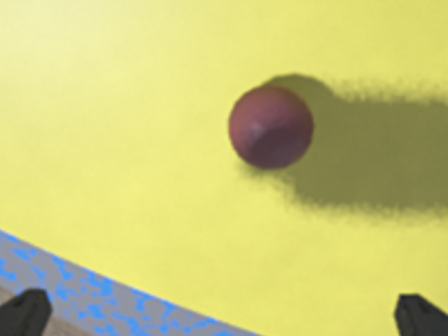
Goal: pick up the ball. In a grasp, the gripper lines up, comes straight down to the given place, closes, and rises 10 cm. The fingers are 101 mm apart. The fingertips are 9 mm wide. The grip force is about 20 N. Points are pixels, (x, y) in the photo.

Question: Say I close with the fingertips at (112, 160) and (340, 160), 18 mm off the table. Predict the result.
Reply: A finger catches its edge, and pushes it aside.
